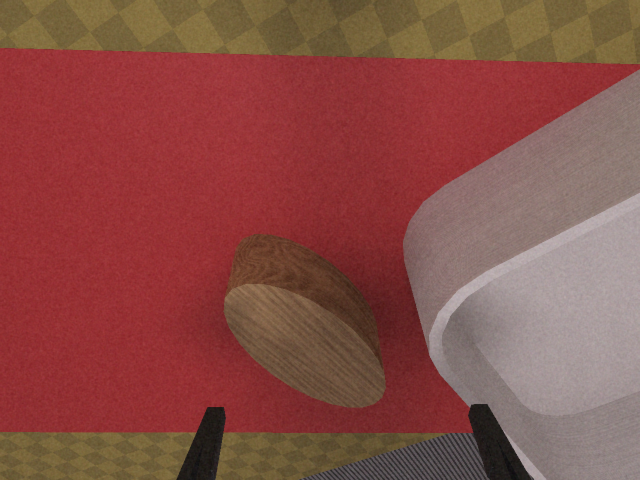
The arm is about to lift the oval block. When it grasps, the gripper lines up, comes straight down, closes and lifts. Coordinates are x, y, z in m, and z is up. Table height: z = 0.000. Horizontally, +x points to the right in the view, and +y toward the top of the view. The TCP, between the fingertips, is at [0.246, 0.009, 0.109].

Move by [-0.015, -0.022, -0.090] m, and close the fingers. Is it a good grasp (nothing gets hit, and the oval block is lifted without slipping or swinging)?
No

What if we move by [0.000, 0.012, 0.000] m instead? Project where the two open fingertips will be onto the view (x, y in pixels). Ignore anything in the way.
[220, 385] and [477, 383]

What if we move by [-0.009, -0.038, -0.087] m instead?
[242, 304] and [388, 303]

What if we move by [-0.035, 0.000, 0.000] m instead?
[103, 414] and [349, 411]
